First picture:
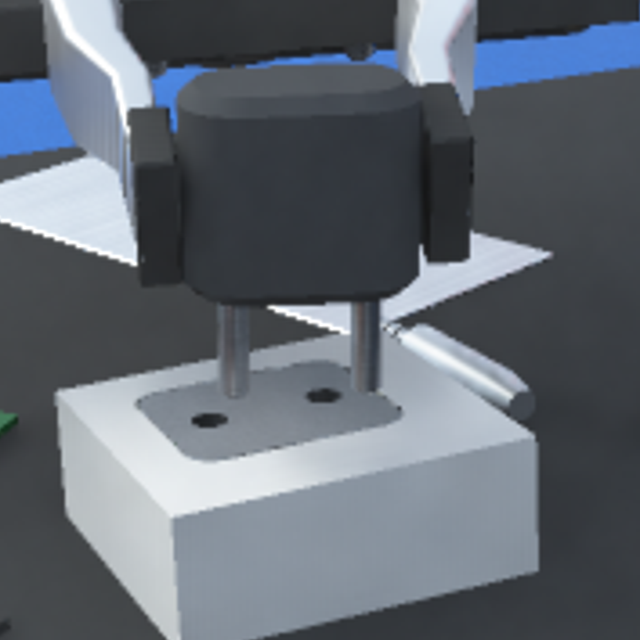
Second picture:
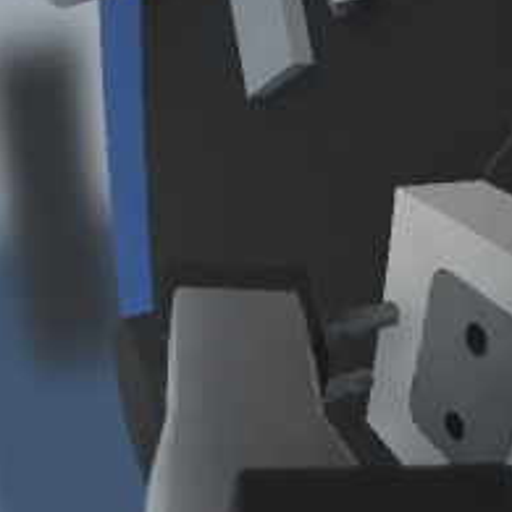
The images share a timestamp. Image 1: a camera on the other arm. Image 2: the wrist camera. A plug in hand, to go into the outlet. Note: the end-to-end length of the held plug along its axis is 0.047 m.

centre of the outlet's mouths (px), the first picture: (267, 408)
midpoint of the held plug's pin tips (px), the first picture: (299, 391)
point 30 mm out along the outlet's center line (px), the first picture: (256, 223)
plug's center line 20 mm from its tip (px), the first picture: (298, 262)
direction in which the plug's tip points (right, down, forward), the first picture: [0.05, 0.96, 0.28]
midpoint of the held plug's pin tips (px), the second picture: (381, 347)
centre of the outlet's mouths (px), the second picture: (464, 384)
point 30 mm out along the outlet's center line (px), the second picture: (314, 429)
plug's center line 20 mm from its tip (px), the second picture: (282, 373)
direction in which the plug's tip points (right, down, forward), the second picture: [0.93, -0.24, 0.27]
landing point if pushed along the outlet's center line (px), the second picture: (418, 338)
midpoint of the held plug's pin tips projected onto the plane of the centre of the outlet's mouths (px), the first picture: (302, 445)
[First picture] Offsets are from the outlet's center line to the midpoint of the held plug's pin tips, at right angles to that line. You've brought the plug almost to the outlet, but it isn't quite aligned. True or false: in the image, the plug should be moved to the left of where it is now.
True
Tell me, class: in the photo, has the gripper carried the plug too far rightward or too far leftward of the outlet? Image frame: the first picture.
It has carried it too far rightward.
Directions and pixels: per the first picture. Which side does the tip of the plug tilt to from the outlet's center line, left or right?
left
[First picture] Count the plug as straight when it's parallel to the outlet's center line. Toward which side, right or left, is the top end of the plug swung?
right
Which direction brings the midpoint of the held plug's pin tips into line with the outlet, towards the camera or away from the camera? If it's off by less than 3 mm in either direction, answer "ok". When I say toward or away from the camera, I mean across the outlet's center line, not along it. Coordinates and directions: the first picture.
away
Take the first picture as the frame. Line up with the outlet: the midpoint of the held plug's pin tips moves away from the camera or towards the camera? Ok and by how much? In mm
14 mm away
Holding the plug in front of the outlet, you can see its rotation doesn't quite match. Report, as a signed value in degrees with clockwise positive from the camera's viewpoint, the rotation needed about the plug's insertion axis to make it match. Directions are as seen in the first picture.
-18 degrees
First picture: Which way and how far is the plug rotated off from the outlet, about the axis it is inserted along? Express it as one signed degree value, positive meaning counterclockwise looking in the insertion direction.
-18°
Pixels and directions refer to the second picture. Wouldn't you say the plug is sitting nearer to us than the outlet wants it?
No
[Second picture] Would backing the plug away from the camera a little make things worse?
Yes
